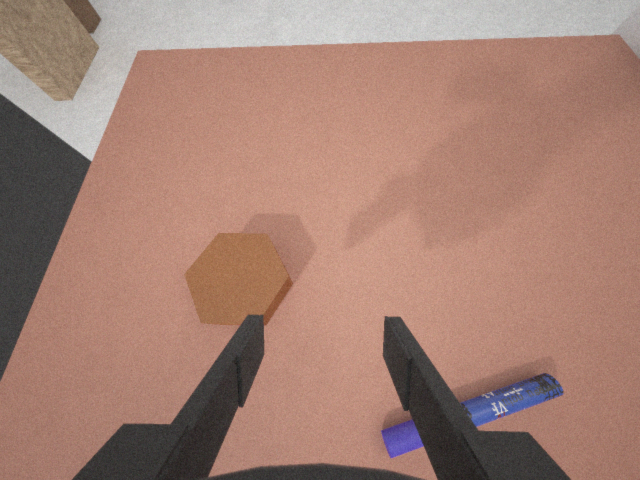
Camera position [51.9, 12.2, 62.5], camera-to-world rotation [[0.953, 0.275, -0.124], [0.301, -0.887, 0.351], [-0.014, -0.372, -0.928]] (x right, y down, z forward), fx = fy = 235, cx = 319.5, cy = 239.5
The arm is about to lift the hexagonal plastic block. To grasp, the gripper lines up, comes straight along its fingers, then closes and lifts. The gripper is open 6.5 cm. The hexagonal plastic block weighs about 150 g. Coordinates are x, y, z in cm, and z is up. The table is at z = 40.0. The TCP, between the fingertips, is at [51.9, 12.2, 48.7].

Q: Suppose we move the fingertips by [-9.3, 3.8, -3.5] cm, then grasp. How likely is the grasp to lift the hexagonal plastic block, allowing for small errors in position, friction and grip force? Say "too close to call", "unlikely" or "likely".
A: unlikely

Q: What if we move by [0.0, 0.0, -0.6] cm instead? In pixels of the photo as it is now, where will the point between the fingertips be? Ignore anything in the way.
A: [323, 335]

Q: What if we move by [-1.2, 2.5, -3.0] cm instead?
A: [317, 292]
